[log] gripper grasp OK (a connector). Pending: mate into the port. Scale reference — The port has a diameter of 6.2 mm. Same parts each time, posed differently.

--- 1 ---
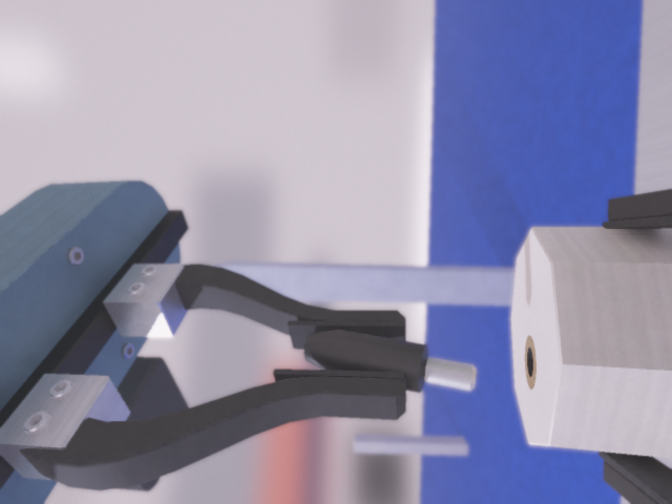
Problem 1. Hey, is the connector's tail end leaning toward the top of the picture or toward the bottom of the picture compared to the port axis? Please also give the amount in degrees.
7 degrees up
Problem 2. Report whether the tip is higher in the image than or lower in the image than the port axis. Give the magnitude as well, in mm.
4.0 mm lower
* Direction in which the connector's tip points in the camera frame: [0.93, 0.10, -0.36]

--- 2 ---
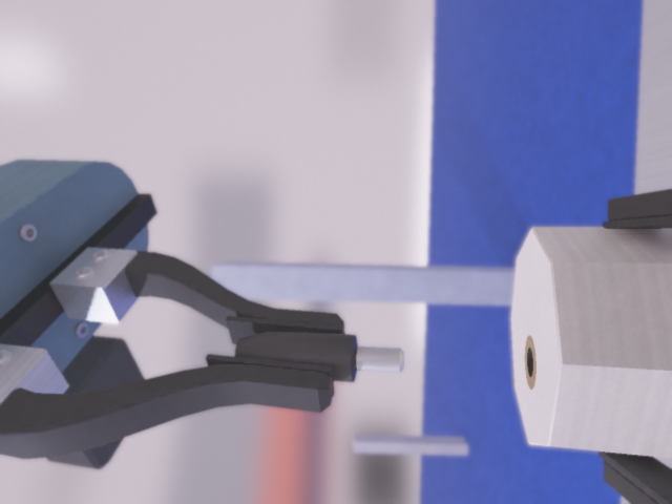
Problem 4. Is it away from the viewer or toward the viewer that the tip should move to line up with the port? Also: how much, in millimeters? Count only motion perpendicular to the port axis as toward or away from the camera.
1.4 mm toward
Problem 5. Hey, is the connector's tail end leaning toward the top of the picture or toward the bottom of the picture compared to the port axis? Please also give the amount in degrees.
1 degree down
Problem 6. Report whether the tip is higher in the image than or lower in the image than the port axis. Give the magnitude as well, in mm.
1.3 mm lower
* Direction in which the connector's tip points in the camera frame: [0.98, 0.00, -0.20]

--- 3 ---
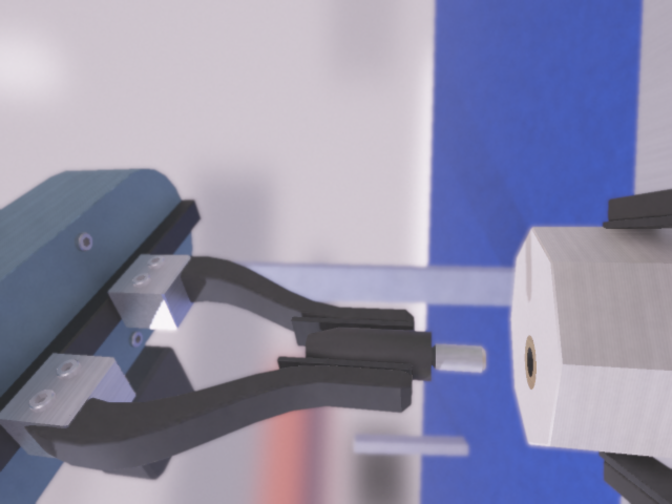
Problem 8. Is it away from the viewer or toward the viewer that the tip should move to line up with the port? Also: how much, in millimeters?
0.0 mm
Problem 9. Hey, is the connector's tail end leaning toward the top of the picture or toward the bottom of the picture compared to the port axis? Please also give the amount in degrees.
0 degrees
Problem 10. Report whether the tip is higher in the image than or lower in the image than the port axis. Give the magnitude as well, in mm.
0.0 mm
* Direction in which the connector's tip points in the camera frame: [0.98, 0.01, -0.21]

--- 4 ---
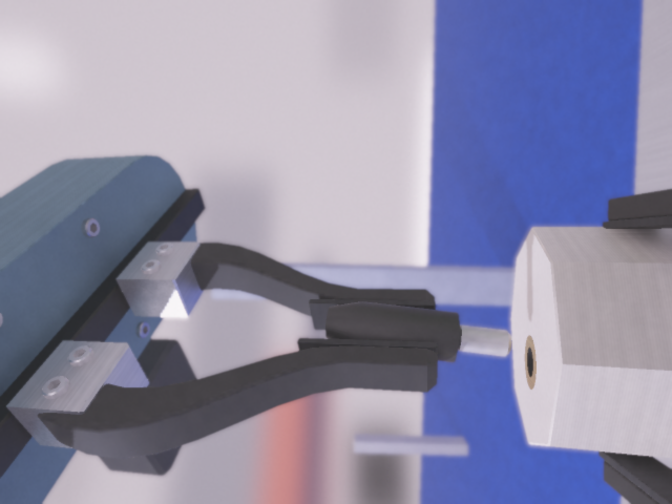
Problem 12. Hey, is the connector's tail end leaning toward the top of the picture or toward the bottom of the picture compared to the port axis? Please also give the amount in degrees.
4 degrees up
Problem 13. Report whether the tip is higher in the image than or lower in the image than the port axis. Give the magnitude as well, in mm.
3.5 mm higher
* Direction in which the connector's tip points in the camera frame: [0.98, 0.10, -0.15]

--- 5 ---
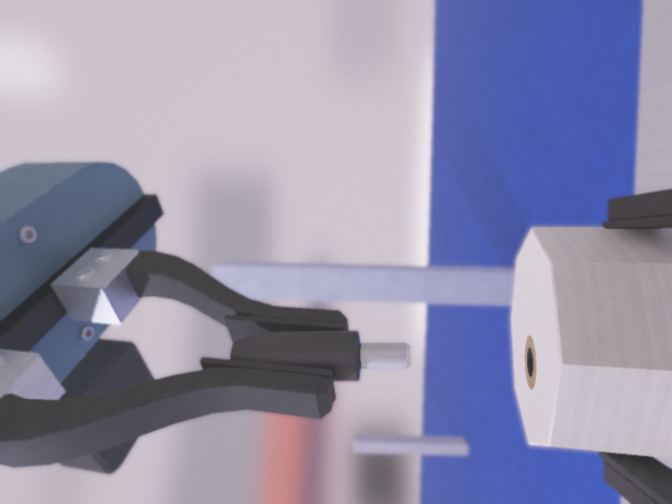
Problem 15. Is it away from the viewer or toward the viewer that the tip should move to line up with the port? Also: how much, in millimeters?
4.2 mm away
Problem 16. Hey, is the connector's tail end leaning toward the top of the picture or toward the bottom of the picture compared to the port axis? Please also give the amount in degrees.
4 degrees down
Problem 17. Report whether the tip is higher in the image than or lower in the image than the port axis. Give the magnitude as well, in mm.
0.1 mm lower
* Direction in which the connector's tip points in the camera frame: [0.98, -0.04, -0.17]

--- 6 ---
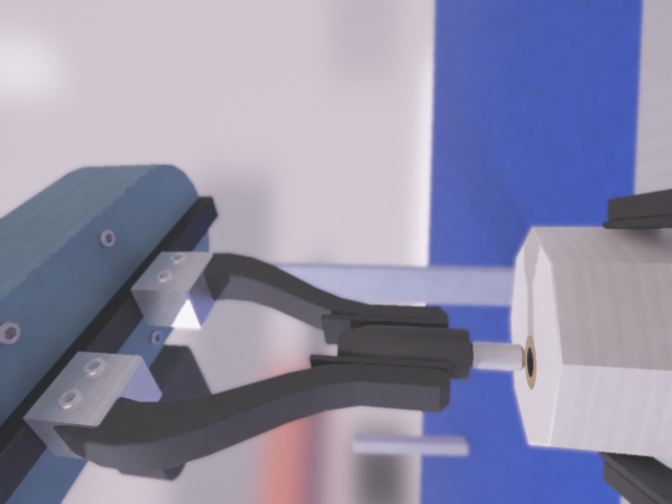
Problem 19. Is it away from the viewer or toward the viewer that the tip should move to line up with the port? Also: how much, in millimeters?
0.9 mm away
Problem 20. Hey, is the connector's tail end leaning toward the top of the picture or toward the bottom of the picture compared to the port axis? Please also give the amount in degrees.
0 degrees
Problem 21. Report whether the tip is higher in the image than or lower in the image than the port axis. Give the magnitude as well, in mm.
0.8 mm higher
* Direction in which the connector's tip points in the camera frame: [0.98, 0.01, -0.21]

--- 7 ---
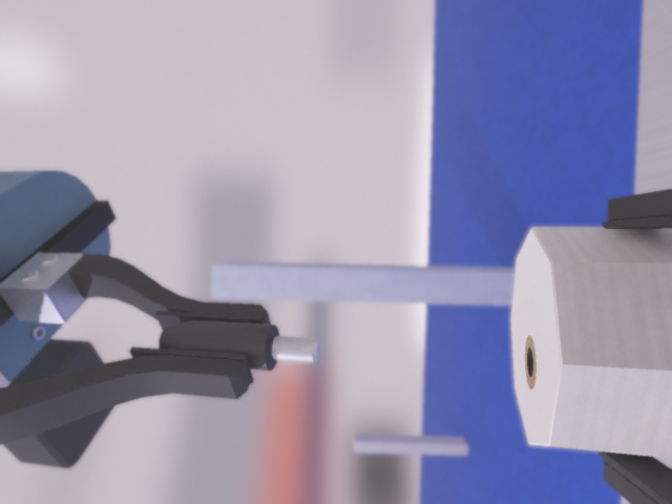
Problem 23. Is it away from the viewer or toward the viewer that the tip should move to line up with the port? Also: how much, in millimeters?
0.2 mm toward
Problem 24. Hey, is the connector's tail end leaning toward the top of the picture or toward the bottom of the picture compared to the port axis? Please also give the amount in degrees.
0 degrees
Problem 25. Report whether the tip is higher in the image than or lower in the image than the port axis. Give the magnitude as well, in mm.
0.2 mm lower
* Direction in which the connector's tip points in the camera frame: [0.98, 0.02, -0.21]

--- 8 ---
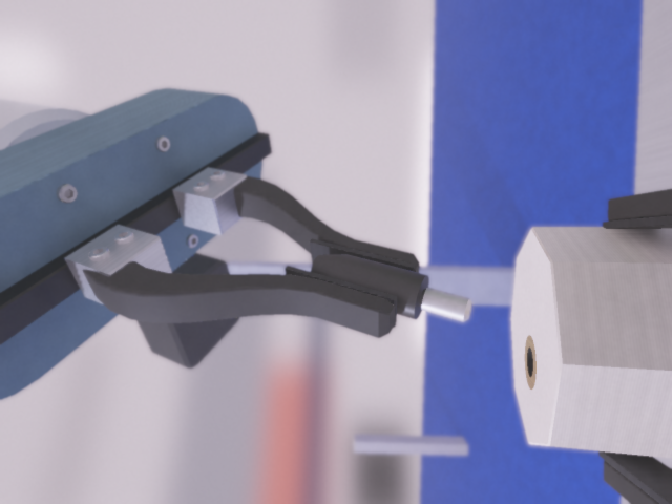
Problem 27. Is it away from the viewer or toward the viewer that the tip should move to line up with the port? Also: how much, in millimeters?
1.1 mm toward
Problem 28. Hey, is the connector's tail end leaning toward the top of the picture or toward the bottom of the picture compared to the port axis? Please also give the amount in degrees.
15 degrees up
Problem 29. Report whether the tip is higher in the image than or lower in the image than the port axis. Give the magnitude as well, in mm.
10.0 mm higher
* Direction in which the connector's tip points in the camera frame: [0.89, 0.23, -0.40]
